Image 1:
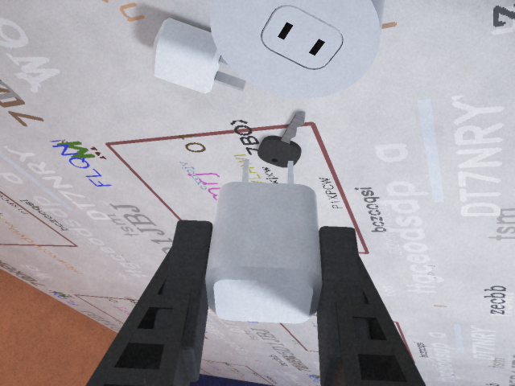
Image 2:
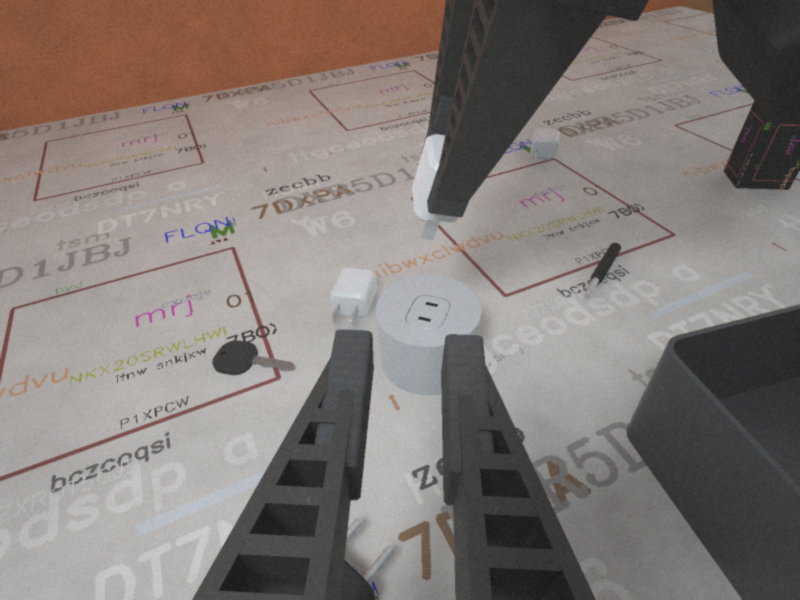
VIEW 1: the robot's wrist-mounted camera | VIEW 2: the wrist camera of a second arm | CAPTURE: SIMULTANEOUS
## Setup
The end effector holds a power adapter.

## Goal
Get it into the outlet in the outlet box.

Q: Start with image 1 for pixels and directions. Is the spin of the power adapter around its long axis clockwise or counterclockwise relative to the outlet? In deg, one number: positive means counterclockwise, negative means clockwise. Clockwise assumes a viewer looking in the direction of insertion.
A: 24
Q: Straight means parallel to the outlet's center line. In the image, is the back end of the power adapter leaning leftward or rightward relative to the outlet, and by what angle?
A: Rightward, 8°
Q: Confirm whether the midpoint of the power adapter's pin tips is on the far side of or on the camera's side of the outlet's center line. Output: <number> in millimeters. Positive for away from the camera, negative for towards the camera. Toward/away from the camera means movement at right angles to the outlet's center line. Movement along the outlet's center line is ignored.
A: 1.2
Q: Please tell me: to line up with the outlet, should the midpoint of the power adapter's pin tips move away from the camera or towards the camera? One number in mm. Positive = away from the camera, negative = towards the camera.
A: -1.2
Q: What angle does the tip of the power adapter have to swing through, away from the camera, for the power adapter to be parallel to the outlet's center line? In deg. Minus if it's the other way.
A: -15
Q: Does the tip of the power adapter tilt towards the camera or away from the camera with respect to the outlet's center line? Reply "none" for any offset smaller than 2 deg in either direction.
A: away
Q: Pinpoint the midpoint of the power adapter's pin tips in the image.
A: (268, 167)
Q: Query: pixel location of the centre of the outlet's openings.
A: (301, 39)
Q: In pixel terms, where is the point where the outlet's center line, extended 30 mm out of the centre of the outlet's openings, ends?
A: (285, 101)
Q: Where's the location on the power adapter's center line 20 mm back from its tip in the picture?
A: (266, 217)
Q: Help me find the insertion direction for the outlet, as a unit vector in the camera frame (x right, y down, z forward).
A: [0.21, -0.83, 0.51]
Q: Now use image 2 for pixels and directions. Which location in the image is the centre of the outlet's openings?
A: (428, 311)
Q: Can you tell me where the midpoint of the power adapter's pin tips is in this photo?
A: (425, 229)
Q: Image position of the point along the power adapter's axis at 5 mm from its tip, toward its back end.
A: (428, 222)
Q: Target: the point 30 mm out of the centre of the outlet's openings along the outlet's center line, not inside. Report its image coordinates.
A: (428, 270)
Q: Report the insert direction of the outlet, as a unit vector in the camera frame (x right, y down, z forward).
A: [0.04, 0.74, 0.67]
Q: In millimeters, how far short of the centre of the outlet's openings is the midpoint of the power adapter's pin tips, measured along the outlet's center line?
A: 55.5 mm
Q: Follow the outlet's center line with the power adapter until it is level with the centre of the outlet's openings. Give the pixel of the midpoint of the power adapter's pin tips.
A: (426, 311)
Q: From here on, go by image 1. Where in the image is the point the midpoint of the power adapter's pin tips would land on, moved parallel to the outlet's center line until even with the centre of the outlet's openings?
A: (299, 41)
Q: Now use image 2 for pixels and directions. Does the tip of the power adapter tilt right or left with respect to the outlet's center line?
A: left
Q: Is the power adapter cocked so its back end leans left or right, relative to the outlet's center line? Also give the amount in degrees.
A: 15 deg right
